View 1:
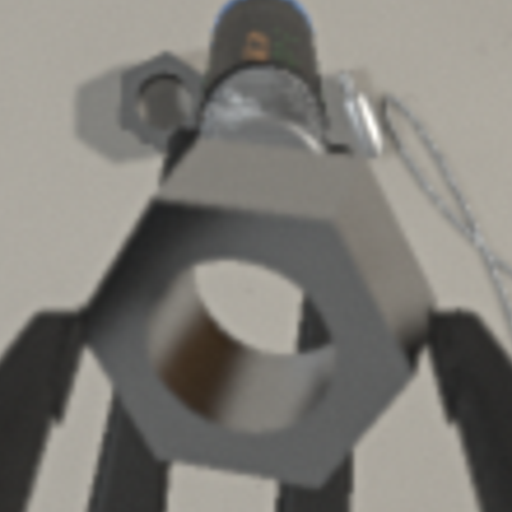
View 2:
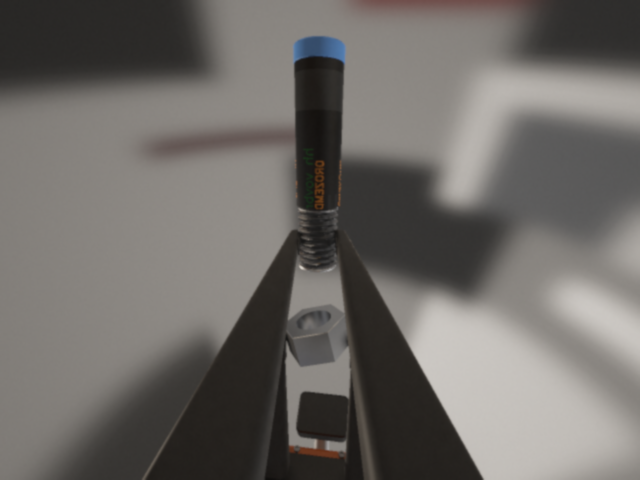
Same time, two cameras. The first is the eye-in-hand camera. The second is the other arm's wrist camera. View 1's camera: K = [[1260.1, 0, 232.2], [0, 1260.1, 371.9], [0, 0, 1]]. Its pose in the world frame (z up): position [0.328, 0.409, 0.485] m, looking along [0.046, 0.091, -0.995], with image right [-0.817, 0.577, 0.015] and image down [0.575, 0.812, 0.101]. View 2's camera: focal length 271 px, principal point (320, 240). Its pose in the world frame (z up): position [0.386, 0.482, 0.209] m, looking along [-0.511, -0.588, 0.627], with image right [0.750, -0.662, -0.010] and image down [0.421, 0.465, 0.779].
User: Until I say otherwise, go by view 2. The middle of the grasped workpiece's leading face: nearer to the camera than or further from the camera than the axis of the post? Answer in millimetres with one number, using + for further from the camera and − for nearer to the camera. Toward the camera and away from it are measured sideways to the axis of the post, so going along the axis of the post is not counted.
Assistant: 0.2

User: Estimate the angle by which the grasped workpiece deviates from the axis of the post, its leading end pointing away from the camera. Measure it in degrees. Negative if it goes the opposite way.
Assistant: 7

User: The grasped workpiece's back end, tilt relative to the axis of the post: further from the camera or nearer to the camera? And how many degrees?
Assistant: 7 degrees nearer

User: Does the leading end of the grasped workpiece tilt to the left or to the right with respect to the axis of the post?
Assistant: left

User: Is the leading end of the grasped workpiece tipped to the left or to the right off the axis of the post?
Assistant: left

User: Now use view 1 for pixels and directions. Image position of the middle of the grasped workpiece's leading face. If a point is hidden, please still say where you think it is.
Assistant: (278, 277)

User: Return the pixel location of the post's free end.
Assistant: (261, 187)

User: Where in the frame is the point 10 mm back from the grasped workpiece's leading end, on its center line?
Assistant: (256, 318)

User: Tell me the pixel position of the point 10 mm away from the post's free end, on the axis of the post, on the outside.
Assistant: (261, 210)

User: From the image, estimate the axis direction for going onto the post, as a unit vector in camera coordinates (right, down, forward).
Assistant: [0.02, -0.45, 0.90]

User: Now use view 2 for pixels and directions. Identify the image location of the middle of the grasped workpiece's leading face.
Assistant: (313, 319)

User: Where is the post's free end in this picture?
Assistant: (317, 265)

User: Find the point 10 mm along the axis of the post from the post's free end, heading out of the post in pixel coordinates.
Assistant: (317, 282)

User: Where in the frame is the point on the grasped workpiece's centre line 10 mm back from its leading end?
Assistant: (317, 335)

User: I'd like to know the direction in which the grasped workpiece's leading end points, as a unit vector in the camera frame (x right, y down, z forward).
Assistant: [-0.23, -0.95, -0.19]

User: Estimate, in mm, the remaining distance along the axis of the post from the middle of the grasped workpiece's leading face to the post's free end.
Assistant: 33.1 mm

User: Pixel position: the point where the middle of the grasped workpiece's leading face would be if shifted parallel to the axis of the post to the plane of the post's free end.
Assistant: (313, 265)

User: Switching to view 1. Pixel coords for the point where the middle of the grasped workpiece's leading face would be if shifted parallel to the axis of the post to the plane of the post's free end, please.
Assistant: (276, 187)
